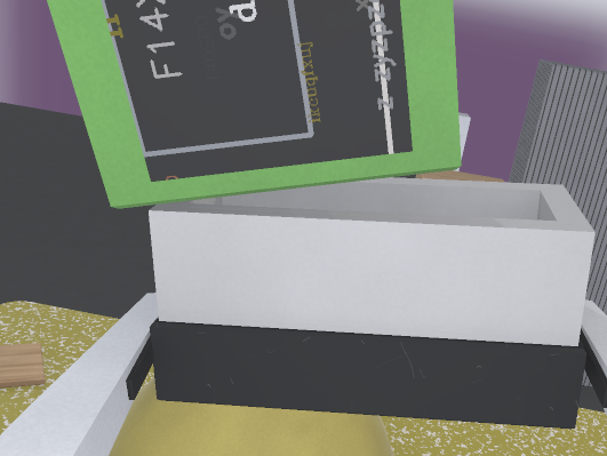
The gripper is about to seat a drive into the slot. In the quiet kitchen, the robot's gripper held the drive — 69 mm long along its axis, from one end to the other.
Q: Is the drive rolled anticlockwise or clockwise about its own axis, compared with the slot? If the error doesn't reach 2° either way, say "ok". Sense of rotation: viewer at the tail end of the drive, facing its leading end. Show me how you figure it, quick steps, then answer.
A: Across its leading end, its midline runs from (129, 193) to (450, 156)
Matched to the slot, that would run from (135, 187) to (451, 162)
So it's rolled about 6° anticlockwise
Final answer: Anticlockwise
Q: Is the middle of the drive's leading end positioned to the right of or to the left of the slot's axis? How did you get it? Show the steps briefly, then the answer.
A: Leading end at (288, 175), slot at (373, 196)
Gap along the axis ≈ 5.6 mm
Pushed straight in, it lands at (289, 201)
Its miss has a component of 84.4 px to the left
Scale that way ≈ 4.78 px/mm
Offset = 84.4 / 4.78 = 17.7 mm
Final answer: Left
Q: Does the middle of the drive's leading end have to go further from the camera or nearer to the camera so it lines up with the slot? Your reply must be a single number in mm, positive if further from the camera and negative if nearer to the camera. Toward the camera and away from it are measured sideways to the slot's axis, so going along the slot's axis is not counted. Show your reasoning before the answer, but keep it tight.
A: Leading end at (288, 175), slot at (373, 196)
Gap along the axis ≈ 5.6 mm
Pushed straight in, it lands at (289, 201)
Its miss has a component of 6.0 px nearer to the camera
Scale that way ≈ 1.29 px/mm
Offset = 6.0 / 1.29 = 4.7 mm
Final answer: 4.7
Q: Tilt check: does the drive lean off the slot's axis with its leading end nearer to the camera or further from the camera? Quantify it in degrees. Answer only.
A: Further, 7°
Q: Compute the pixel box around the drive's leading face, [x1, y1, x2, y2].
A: [118, 143, 455, 208]
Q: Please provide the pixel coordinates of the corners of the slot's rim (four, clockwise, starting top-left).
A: (188, 203), (221, 176), (540, 190), (557, 220)
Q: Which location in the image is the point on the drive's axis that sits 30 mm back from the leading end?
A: (261, 20)
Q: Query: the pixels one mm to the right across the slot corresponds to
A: 4.7
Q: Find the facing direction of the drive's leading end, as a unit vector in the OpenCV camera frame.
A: [0.11, 0.87, 0.47]
